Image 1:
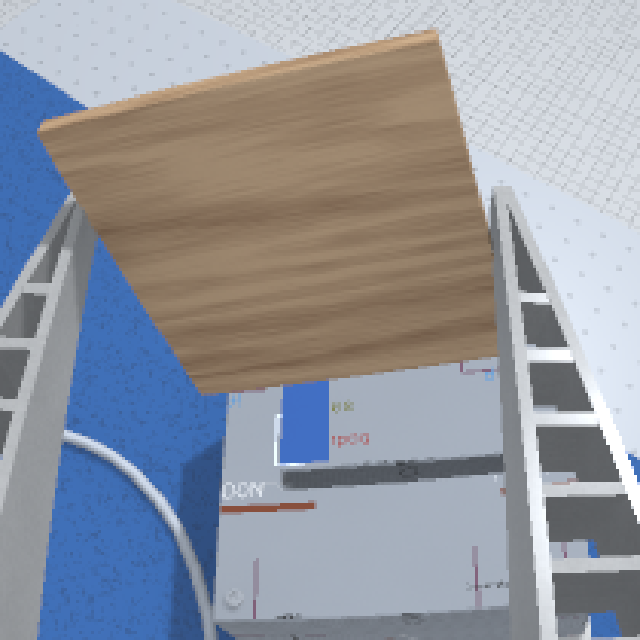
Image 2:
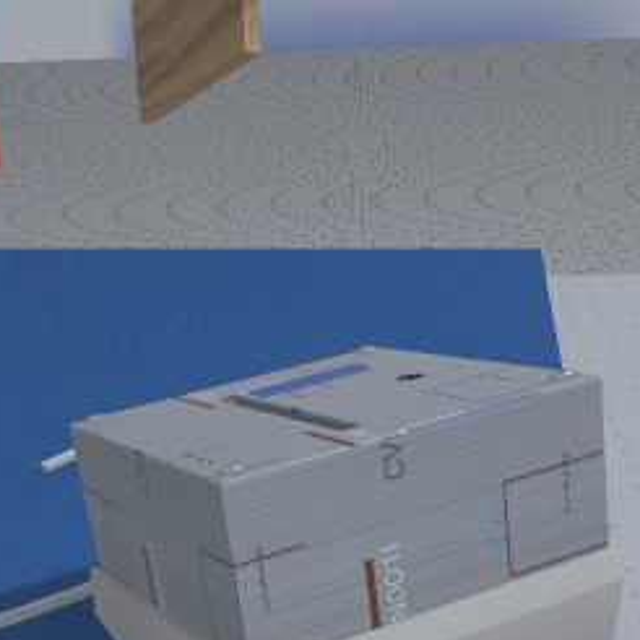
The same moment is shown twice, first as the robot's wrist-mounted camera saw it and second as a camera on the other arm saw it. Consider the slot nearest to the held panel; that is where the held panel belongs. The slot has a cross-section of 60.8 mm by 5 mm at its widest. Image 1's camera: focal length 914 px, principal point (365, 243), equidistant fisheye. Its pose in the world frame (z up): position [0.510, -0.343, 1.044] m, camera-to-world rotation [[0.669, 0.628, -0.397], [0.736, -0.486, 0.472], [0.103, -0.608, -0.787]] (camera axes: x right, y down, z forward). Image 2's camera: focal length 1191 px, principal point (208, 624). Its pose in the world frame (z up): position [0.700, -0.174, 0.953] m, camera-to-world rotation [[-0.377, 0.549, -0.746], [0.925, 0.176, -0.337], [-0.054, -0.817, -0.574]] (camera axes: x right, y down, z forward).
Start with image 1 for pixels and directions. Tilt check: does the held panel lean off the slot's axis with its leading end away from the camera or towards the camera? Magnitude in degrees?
10° towards
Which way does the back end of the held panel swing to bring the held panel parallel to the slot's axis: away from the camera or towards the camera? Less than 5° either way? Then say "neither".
towards
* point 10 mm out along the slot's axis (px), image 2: (277, 367)
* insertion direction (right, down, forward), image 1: [0.16, 0.60, 0.78]
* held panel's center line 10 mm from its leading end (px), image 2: (190, 39)
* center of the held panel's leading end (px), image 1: (353, 370)
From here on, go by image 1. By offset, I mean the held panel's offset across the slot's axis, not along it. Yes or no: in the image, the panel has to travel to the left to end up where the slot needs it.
No
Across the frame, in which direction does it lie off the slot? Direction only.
left
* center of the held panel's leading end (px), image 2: (194, 92)
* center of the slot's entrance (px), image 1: (402, 471)
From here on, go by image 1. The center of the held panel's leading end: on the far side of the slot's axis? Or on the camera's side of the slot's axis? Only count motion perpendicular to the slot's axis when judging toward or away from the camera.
camera's side
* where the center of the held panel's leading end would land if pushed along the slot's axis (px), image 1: (400, 506)
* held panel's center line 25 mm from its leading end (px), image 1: (310, 276)
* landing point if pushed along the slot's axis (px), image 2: (246, 420)
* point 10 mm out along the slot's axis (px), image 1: (397, 455)
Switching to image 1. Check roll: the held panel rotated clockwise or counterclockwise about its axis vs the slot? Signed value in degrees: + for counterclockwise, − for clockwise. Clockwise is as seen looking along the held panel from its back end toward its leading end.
-1
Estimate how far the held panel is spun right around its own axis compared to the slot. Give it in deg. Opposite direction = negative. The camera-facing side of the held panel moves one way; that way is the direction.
-1
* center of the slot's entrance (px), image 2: (283, 411)
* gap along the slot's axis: 68.9 mm
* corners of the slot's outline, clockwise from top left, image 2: (217, 399), (235, 395), (362, 425), (342, 430)
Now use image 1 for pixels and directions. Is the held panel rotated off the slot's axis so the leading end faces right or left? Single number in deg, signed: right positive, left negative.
4
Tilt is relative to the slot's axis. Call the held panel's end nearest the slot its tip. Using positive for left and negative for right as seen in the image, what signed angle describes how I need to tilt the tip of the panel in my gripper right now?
4°
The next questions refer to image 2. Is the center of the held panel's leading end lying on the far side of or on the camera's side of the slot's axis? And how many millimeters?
3.3 mm to the camera's side
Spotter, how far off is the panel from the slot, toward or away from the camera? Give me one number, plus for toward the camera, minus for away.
+3.3 mm
